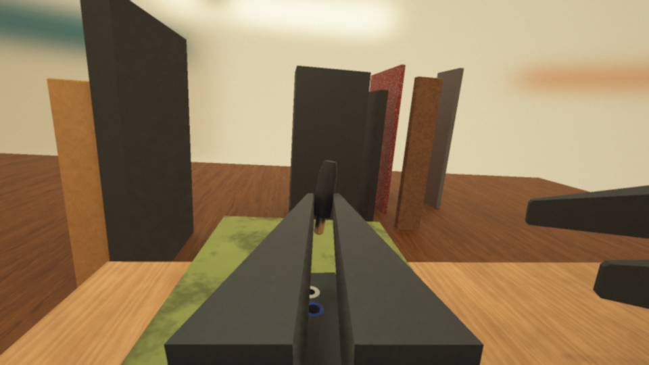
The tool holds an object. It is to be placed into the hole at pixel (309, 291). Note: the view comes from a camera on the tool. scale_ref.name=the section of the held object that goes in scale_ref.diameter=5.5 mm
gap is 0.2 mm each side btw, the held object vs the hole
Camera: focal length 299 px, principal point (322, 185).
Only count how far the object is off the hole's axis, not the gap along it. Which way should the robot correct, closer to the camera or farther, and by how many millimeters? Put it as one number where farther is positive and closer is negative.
-13.0 mm
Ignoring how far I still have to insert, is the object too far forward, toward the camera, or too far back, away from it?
It's too far back.
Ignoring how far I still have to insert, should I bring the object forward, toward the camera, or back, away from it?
I should bring it forward.
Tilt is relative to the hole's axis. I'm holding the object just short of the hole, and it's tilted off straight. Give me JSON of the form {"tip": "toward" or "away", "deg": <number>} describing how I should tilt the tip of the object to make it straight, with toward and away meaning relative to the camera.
{"tip": "away", "deg": 4}
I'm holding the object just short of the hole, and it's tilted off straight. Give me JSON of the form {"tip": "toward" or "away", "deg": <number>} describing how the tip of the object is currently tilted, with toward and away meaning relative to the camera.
{"tip": "toward", "deg": 4}
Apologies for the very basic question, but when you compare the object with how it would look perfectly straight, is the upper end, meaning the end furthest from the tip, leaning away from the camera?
Yes
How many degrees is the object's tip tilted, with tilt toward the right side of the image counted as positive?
-5°
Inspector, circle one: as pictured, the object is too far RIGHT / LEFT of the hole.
Right
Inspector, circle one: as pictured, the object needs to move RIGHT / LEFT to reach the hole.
Left
